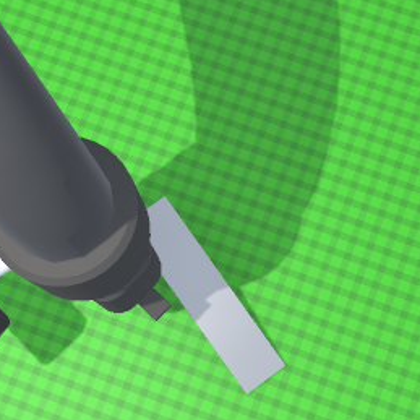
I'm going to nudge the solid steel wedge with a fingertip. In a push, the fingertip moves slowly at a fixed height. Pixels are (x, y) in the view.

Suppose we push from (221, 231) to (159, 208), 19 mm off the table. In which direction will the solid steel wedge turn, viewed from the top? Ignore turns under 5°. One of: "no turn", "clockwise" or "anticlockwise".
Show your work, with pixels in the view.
In the view, it goes mostly left.
The center of mass is at (190, 274).
The push's line passes above the center of mass.
Pushing left, above the center of mass, turns it counterclockwise.
Answer: anticlockwise
